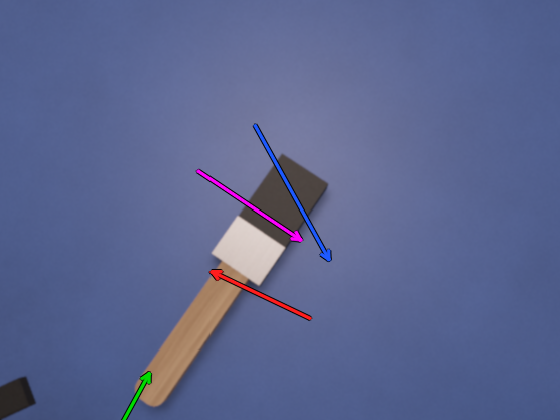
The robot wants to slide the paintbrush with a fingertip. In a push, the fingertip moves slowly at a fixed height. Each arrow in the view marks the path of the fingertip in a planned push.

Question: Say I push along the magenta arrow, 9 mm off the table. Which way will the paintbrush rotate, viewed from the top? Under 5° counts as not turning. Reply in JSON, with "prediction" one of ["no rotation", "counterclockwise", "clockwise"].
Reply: {"prediction": "clockwise"}
